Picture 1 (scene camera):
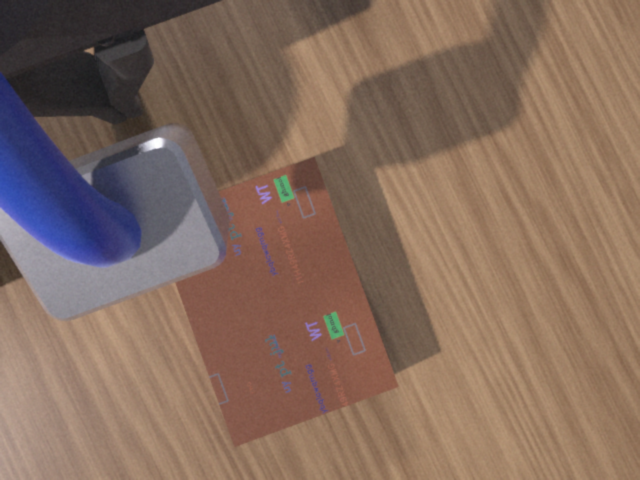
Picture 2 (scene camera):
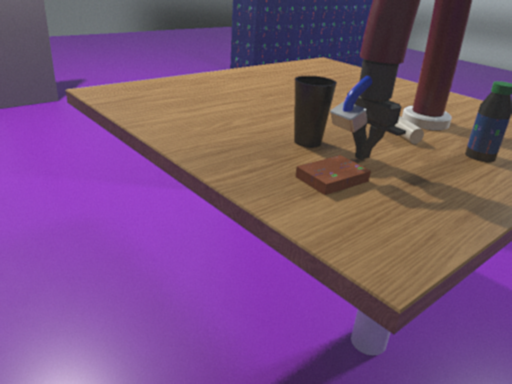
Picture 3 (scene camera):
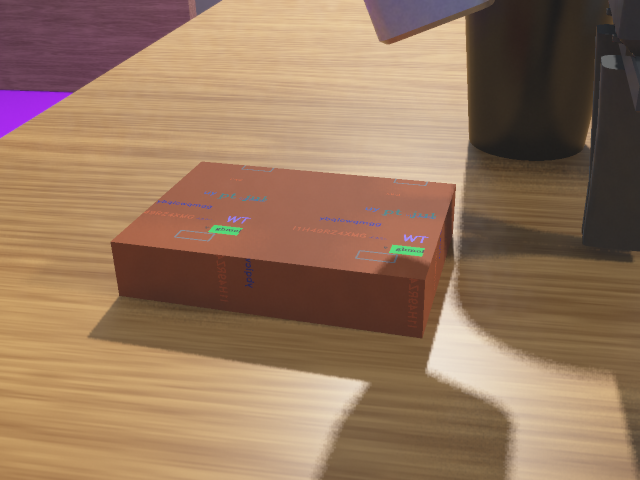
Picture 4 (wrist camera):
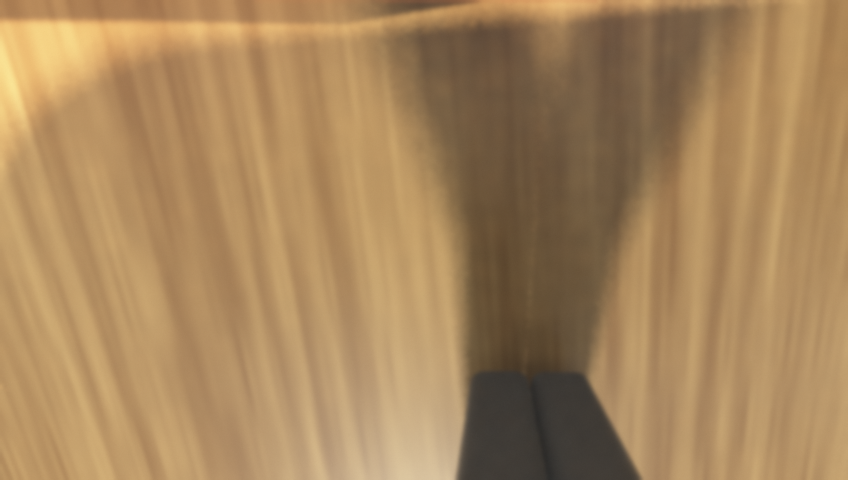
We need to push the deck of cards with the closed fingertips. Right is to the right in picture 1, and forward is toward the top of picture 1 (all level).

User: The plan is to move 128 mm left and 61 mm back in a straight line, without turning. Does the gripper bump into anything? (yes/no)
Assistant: yes
